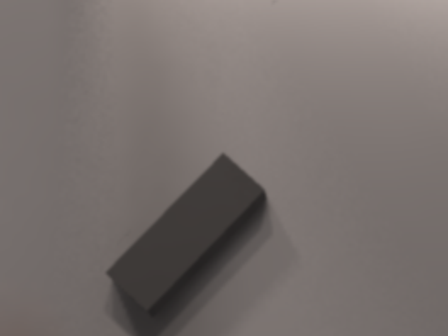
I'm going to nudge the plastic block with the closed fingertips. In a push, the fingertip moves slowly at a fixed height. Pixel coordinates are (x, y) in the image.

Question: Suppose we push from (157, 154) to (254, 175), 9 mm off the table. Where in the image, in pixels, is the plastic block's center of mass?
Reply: (188, 234)

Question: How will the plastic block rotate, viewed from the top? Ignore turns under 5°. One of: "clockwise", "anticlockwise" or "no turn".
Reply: clockwise
